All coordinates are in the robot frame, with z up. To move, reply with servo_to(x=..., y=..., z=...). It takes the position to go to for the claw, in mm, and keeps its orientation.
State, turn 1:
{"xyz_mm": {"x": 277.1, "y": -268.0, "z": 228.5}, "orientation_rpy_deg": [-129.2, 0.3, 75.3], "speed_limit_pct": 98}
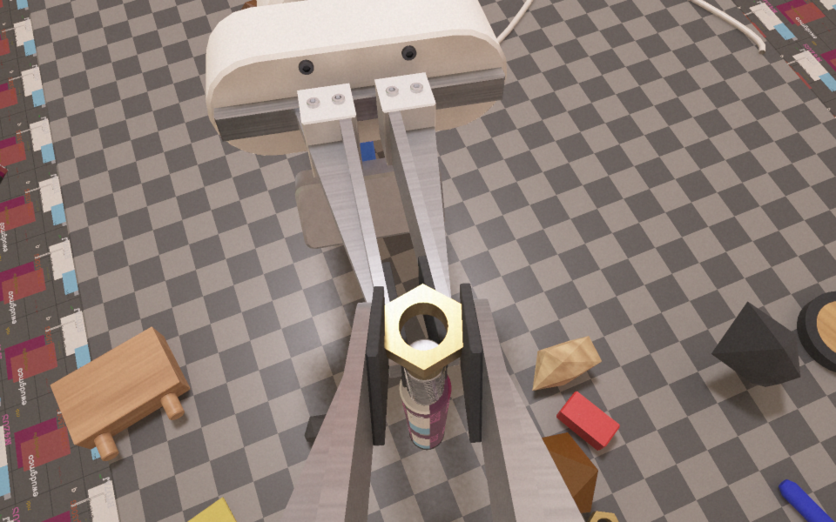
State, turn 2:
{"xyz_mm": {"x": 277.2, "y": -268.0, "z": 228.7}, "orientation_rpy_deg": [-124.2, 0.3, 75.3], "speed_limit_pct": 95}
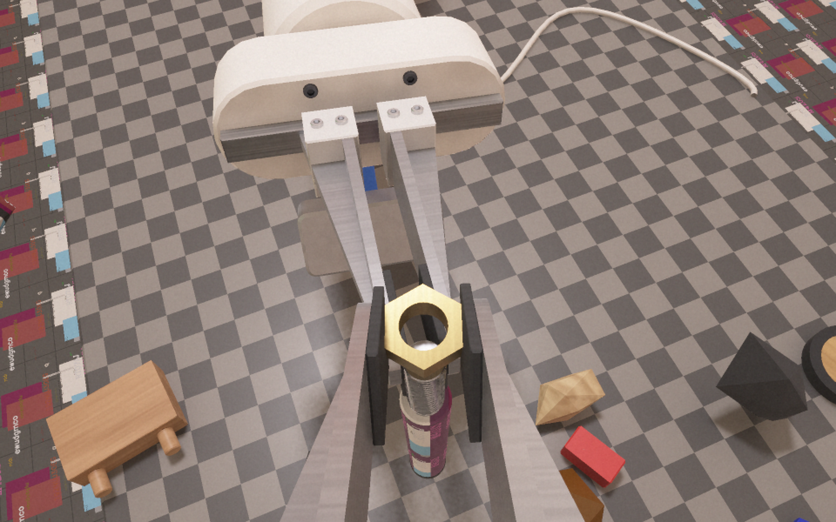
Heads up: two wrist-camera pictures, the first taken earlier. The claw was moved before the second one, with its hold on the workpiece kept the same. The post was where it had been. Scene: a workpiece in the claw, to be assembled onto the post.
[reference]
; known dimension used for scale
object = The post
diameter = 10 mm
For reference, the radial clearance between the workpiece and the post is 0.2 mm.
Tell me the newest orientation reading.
[-124.2, 0.3, 75.3]

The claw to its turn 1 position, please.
servo_to(x=277.1, y=-268.0, z=228.5)
